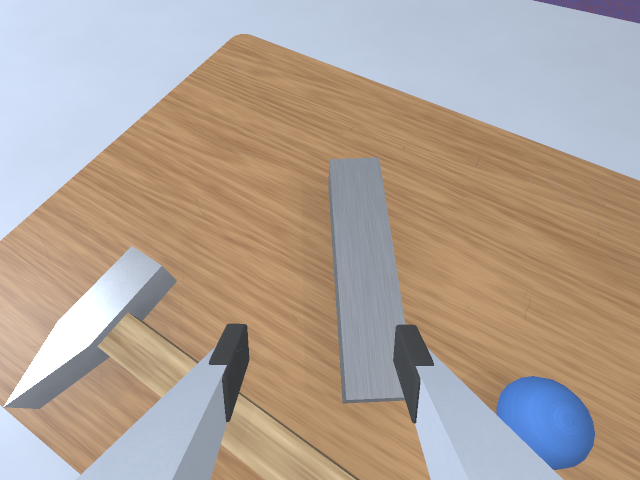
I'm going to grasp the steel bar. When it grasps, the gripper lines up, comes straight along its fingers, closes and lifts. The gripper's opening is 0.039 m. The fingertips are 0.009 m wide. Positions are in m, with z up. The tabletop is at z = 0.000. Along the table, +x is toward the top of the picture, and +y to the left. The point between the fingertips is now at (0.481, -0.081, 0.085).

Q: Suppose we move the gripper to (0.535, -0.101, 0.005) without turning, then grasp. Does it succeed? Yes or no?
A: Yes

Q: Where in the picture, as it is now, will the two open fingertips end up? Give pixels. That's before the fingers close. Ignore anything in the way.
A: (321, 270) and (393, 270)

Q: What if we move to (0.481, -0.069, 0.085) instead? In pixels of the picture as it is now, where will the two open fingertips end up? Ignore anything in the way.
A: (204, 342) and (349, 343)

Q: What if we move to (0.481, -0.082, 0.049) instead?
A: (269, 362) and (378, 363)

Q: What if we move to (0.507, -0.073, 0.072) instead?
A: (239, 271) and (355, 272)

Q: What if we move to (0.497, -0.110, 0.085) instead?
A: (353, 286) and (488, 287)

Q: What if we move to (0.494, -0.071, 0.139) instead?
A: (125, 179) and (387, 180)

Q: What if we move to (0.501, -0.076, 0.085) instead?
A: (235, 274) and (368, 275)

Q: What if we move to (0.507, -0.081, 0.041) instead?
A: (274, 298) and (368, 299)
